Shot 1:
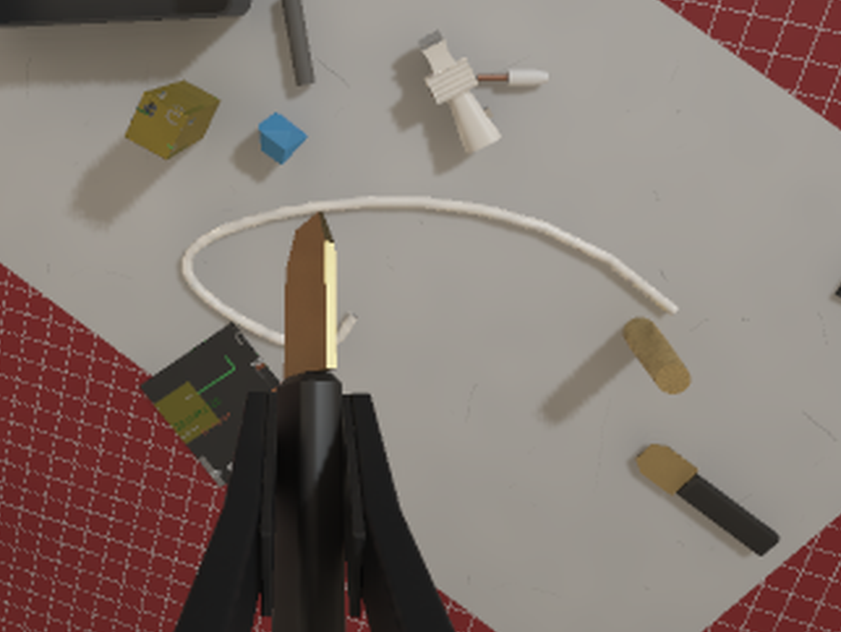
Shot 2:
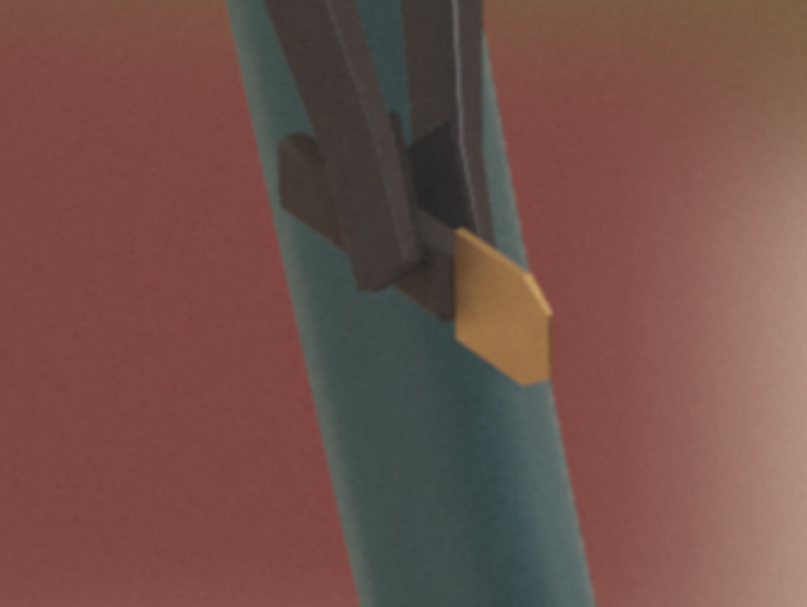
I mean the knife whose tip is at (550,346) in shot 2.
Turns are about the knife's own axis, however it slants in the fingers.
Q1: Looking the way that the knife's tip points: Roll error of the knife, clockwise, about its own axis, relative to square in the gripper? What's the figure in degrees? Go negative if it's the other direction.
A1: 19.4

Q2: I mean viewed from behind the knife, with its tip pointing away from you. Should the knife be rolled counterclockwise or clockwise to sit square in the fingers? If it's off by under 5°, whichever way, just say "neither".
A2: counterclockwise

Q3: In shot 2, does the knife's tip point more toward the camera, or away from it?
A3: toward
